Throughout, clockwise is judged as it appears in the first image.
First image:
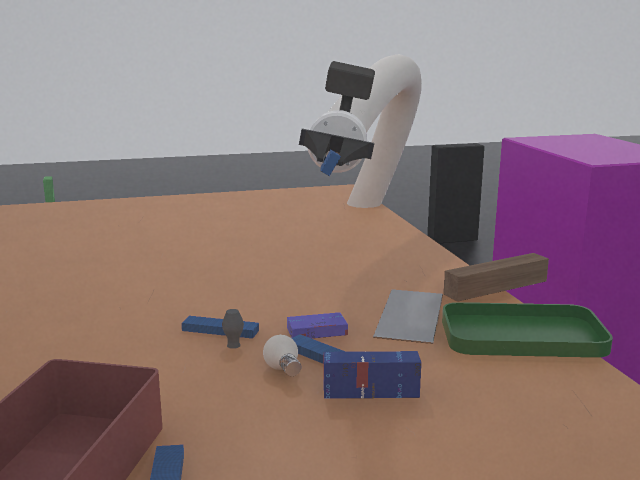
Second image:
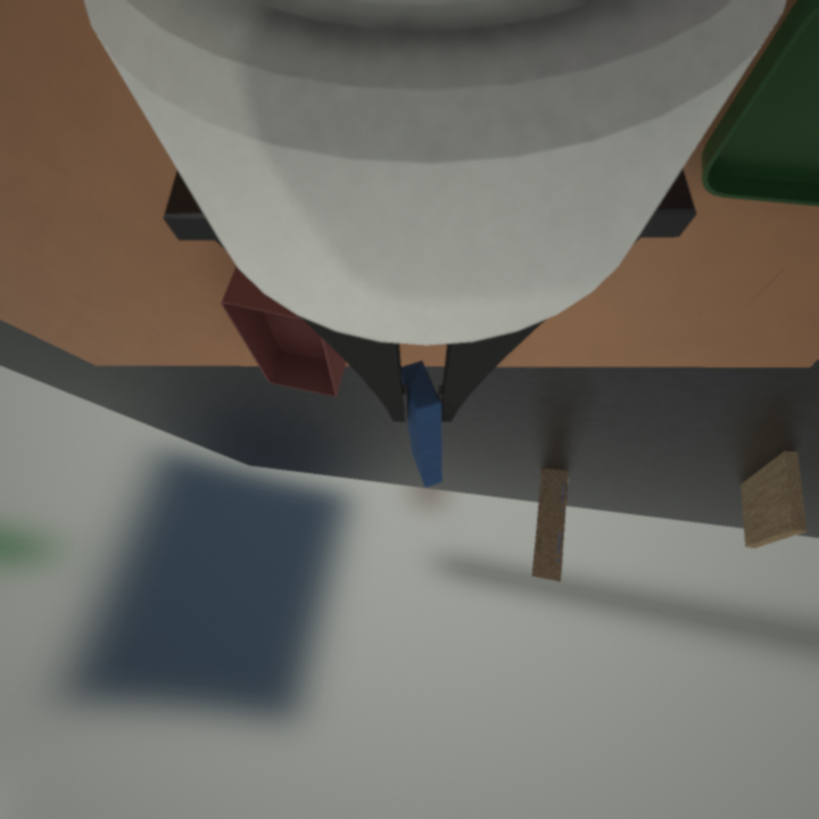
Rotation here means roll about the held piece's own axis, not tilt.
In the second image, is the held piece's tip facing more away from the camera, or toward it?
Away
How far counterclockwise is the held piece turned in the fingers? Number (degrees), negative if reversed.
-19
